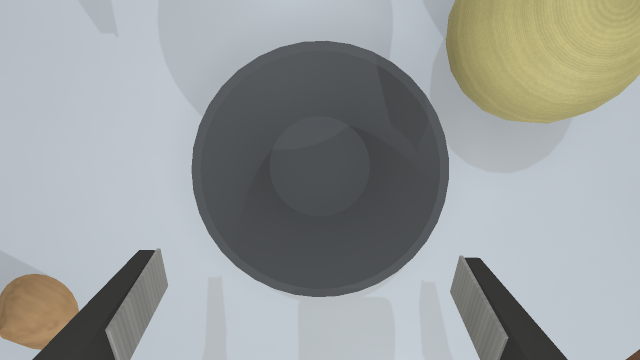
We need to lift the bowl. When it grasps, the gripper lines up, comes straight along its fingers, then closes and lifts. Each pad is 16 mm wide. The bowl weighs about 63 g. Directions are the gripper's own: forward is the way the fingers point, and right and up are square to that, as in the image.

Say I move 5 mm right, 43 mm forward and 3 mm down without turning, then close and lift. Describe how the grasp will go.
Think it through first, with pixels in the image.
Open fingertips: (212, 209) and (431, 214)
Their height above the table: 15 mm
Way in: clear.
The fingers overlap it by 25 mm from their tips.
Width at the pads: 91 mm
Once gripped, the pads press on it about 30° from head-on.
Weight: about 63 g
Center of mass: (320, 169)
The pads can hold that.
Answer: It's held firmly, and lifts cleanly.

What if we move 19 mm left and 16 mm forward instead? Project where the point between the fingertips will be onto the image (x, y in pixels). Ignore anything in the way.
(262, 241)

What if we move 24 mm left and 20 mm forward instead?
(249, 233)

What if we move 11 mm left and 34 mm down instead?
(281, 337)

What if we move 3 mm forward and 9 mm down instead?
(309, 283)

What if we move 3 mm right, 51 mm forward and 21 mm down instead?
(316, 233)

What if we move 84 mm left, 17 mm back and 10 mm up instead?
(14, 275)
